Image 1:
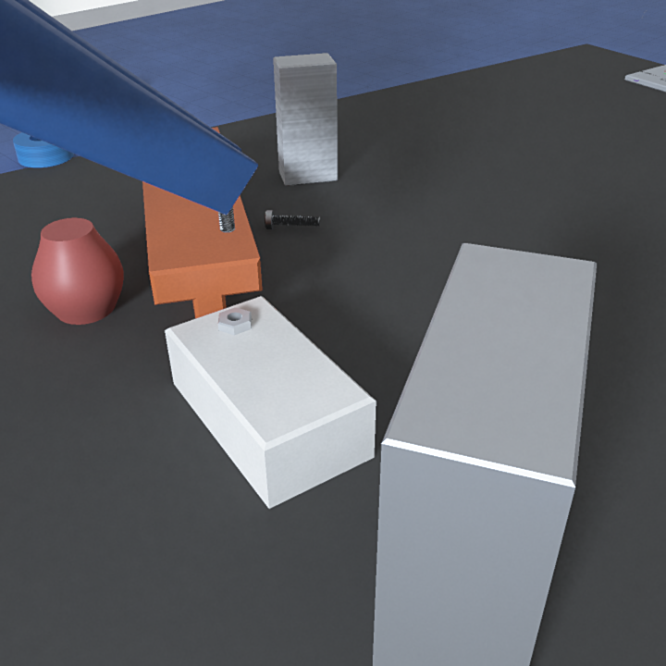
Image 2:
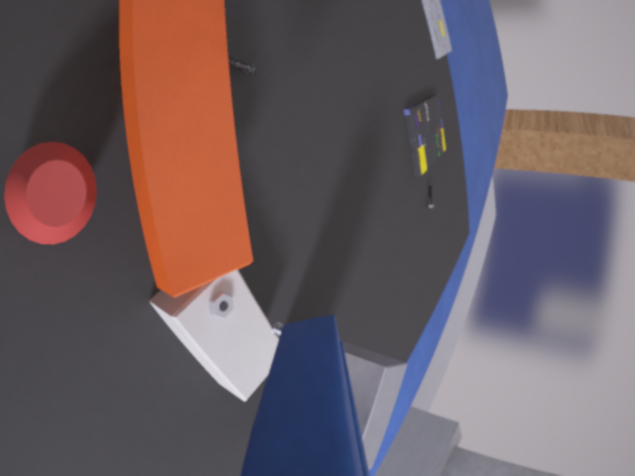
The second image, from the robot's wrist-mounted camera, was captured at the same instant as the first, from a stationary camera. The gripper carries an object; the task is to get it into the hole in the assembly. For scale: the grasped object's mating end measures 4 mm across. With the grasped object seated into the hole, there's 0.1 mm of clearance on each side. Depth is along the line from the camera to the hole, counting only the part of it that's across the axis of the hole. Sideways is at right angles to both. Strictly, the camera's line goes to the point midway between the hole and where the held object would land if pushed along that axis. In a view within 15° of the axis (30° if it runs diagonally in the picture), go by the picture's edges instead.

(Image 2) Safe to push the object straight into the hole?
Yes. It's lined up and straight, so guide it straight in.
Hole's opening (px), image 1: (234, 316)
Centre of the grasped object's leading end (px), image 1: (227, 229)
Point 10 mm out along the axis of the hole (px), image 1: (231, 285)
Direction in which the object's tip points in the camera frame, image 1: [0.01, 0.81, 0.58]
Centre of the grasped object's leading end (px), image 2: (276, 328)
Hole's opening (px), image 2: (223, 306)
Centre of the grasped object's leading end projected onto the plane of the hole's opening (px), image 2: (224, 305)
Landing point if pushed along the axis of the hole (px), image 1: (236, 316)
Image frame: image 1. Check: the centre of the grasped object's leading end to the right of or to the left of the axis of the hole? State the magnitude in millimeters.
Right, 0.5 mm
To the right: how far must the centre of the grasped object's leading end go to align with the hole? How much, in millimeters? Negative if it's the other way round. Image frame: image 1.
-0.5
